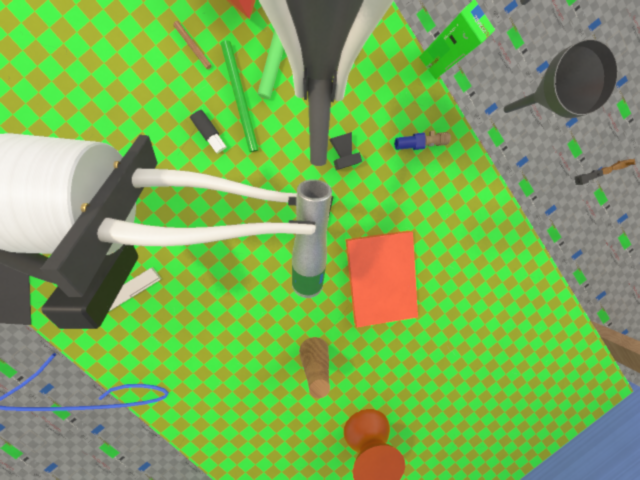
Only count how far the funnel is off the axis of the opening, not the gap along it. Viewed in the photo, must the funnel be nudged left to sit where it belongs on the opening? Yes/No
Yes
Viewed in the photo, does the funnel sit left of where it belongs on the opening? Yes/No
No
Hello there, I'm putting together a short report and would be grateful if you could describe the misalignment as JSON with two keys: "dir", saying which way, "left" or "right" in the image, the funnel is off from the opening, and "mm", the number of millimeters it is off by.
{"dir": "right", "mm": 1.0}
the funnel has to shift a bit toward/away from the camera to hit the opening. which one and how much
toward, 14.3 mm
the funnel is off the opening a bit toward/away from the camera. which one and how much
away, 14.3 mm
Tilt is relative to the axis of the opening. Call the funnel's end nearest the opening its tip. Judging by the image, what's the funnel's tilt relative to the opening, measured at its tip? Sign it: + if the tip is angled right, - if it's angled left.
3°
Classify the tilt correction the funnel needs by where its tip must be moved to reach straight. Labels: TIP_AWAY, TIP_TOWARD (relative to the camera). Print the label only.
TIP_AWAY
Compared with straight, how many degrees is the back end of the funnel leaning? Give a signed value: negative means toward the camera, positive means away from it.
+2°
